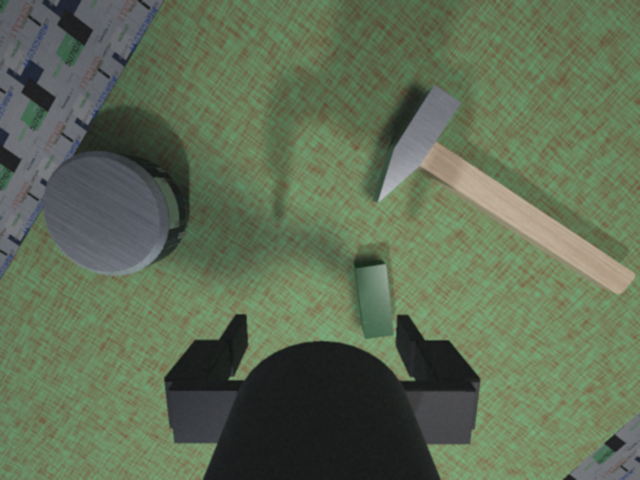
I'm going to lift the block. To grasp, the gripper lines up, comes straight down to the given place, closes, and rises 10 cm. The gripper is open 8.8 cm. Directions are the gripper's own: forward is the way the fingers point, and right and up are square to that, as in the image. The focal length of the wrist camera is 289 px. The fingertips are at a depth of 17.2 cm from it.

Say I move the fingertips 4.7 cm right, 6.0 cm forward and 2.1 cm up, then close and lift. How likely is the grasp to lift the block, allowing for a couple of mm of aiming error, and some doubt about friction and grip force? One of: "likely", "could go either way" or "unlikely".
likely
